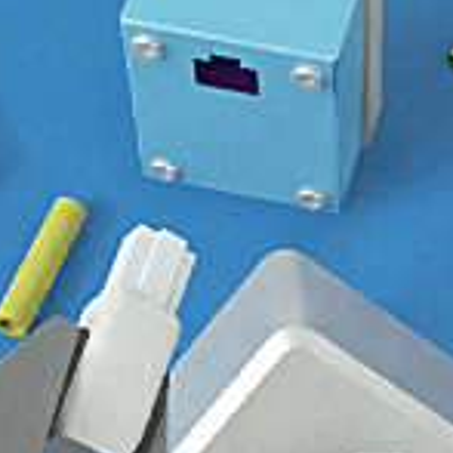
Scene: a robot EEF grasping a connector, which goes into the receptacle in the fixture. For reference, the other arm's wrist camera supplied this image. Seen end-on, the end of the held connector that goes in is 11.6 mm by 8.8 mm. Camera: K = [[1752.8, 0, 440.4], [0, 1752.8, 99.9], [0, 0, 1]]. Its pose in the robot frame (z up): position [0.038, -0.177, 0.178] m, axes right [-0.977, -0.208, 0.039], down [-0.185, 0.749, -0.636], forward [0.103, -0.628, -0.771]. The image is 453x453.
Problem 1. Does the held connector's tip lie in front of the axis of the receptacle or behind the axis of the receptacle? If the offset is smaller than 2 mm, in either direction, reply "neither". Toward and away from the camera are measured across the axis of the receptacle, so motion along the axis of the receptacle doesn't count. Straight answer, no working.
neither
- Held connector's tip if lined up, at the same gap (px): (161, 245)
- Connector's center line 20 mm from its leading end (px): (125, 338)
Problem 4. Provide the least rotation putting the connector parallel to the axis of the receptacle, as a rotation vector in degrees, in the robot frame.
[0, 0, 0]
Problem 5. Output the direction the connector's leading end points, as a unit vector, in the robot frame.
[0.00, -1.00, 0.00]
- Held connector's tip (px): (161, 245)
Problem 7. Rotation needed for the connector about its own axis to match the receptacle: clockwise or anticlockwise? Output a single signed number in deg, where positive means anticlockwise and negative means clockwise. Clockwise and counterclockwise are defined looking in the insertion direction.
34
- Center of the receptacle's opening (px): (226, 77)
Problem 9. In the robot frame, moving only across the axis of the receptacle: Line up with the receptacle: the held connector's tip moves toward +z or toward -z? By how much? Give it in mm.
+z, 0.1 mm
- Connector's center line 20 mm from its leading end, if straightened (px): (125, 338)
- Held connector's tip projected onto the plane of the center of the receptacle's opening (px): (225, 77)
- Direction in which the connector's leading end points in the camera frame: [0.21, -0.75, 0.63]
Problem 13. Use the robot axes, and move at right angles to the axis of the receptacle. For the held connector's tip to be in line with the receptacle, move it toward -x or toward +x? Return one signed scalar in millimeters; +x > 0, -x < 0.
-0.1
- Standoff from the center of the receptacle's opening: 40.8 mm
